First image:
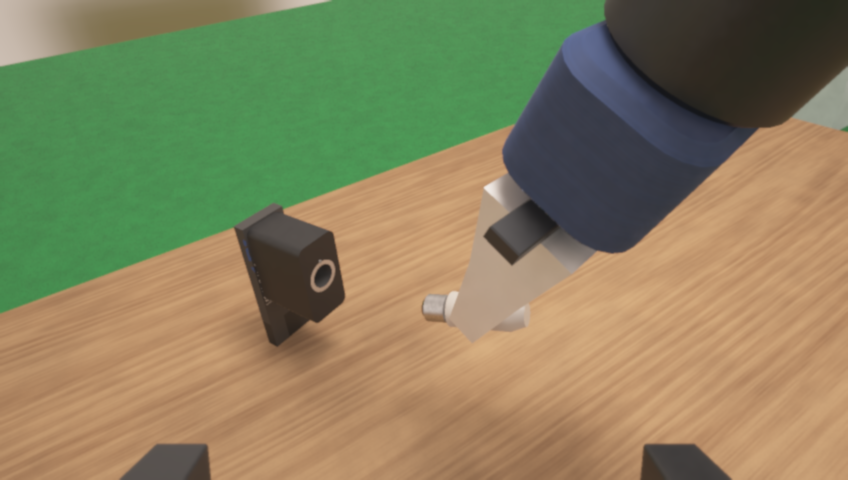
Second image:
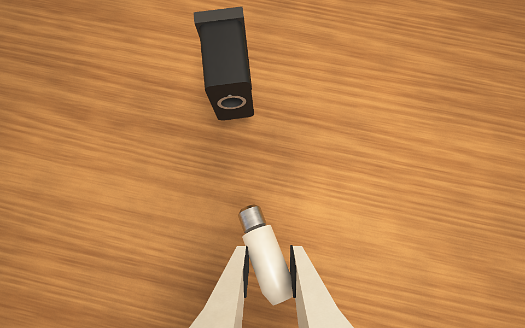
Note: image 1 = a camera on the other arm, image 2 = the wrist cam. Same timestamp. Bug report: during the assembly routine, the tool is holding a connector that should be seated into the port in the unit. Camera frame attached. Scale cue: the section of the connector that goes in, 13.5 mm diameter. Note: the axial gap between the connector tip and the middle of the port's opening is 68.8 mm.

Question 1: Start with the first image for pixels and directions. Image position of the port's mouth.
(323, 275)
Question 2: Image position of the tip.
(425, 307)
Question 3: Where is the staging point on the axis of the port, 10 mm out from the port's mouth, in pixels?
(336, 281)
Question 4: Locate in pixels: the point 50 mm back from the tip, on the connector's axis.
(525, 314)
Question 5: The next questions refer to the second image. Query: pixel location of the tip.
(247, 208)
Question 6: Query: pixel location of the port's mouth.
(231, 102)
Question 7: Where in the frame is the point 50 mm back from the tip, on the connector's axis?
(282, 299)
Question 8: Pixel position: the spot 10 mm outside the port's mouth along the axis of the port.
(233, 117)
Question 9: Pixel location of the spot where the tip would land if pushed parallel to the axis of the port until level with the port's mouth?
(234, 98)
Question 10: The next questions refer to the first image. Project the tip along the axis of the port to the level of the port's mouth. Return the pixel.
(324, 265)
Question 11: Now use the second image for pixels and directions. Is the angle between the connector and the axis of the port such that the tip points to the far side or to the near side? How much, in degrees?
far side, 10°
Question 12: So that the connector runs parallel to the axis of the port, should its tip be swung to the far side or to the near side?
near side
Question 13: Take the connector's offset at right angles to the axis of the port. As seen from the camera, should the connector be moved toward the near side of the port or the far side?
far
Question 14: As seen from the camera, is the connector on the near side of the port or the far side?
near
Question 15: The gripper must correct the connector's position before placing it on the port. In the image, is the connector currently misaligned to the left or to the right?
To the right
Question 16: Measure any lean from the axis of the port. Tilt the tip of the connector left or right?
Right
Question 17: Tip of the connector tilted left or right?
Left
